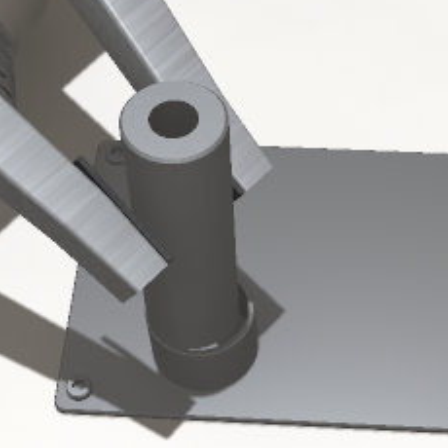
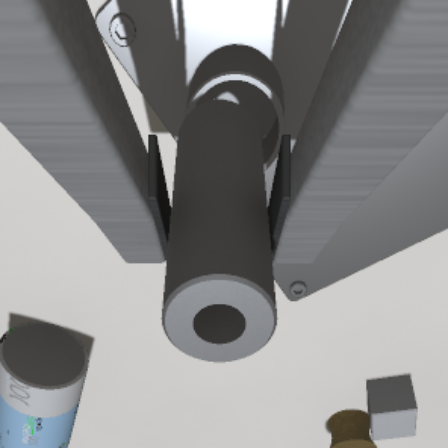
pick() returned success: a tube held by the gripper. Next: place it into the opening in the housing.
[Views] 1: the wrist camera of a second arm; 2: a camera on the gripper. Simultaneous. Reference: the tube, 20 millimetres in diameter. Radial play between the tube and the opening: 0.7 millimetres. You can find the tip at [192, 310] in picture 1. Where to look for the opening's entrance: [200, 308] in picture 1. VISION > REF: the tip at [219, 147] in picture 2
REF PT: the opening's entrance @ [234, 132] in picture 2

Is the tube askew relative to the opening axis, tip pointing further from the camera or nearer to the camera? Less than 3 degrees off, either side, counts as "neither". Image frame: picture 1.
neither
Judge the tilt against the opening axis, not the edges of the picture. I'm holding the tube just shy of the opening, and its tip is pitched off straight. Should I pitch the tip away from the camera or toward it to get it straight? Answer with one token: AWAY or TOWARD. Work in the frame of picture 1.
AWAY
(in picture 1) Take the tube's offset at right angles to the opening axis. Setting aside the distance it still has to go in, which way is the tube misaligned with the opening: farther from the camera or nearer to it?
Nearer
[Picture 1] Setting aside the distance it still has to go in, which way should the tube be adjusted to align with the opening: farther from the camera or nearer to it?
Farther
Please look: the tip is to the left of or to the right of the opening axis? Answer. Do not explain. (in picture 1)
left
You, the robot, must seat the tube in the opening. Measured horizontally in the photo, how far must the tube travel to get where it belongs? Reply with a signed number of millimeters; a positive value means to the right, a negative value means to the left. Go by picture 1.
+2 mm
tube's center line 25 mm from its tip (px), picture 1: [185, 237]
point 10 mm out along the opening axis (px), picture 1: [196, 282]
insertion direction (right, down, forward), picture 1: [0.03, 0.46, 0.89]
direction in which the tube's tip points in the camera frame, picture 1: [0.00, 0.49, 0.87]
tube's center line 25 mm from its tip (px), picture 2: [219, 209]
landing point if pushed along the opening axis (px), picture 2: [220, 137]
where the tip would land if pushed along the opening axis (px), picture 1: [194, 321]
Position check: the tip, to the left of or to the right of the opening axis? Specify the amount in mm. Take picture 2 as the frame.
3 mm left
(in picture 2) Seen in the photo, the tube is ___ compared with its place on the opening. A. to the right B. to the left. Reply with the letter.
B
